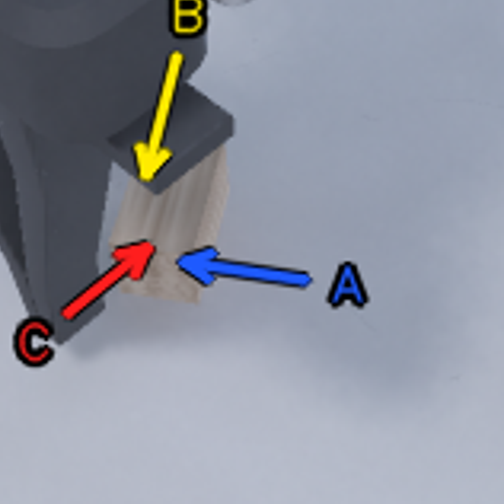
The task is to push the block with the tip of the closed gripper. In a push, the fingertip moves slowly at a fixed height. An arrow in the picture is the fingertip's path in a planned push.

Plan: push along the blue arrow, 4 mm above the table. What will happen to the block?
It slides, and turns clockwise by about 35° (seen from above).
